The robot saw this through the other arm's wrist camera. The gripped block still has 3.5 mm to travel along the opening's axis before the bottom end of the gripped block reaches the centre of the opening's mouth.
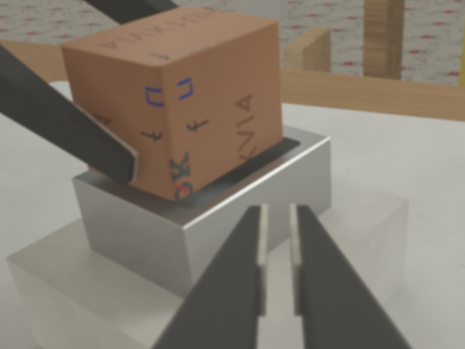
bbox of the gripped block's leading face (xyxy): [84, 114, 286, 203]
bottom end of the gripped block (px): [188, 152]
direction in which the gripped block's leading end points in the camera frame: [0.04, 0.84, 0.54]
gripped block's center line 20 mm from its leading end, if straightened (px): [180, 97]
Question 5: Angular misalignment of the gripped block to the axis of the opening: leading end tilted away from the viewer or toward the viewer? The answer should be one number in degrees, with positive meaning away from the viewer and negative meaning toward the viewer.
-1.0
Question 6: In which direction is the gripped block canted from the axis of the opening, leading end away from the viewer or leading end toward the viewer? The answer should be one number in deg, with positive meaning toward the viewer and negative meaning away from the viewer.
1.0
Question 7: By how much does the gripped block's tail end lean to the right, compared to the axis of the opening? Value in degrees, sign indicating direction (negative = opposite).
1.2
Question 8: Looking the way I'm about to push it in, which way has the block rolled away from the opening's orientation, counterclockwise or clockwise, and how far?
Counterclockwise, 2.7°.
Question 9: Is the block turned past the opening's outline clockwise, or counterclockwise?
counterclockwise
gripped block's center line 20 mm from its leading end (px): [181, 96]
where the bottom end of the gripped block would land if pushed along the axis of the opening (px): [190, 161]
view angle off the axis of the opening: 63.9°
